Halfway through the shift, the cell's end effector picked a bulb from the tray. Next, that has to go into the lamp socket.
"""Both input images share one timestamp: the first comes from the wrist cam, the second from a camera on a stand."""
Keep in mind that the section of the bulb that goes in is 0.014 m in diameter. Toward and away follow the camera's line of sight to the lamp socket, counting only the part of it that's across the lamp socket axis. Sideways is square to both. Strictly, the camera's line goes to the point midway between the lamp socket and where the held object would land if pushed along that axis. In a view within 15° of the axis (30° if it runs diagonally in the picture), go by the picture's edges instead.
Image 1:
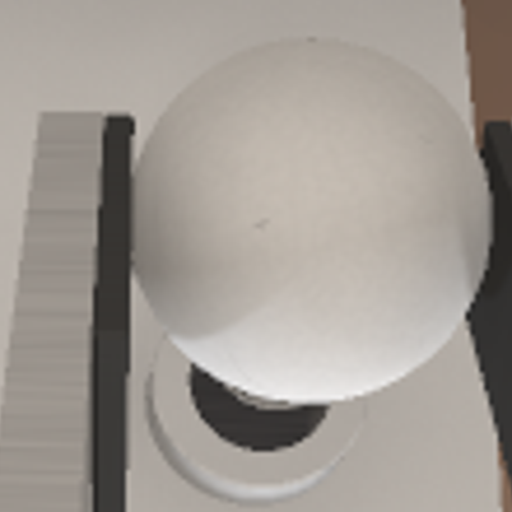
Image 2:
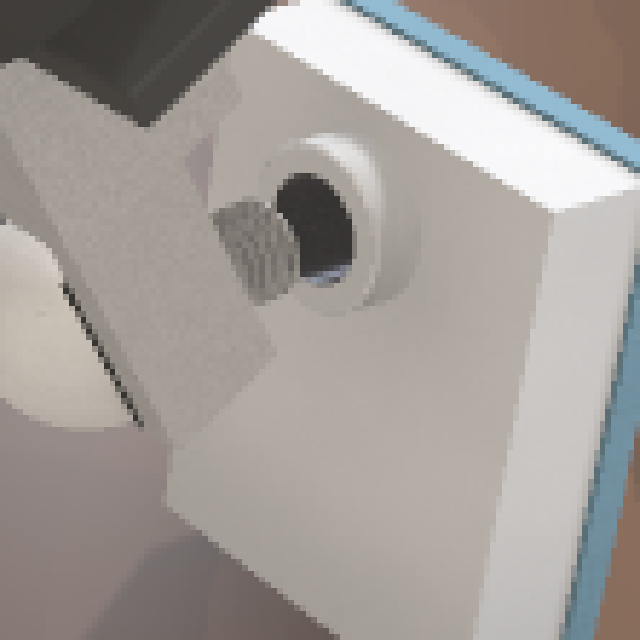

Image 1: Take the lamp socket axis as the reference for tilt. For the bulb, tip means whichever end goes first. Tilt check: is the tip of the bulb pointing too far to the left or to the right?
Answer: right
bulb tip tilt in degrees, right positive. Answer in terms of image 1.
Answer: 3
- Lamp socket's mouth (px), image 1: (261, 381)
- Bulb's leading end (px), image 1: (275, 348)
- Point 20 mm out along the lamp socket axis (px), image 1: (292, 316)
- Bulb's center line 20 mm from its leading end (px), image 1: (295, 274)
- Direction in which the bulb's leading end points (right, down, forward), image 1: [-0.01, 0.49, 0.87]
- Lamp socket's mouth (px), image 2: (313, 229)
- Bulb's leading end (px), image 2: (264, 248)
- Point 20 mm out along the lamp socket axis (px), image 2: (195, 263)
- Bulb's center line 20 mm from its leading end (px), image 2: (151, 287)
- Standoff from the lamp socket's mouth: 0.81 cm
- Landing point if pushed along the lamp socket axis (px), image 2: (311, 234)
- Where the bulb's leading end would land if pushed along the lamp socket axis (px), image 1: (263, 373)
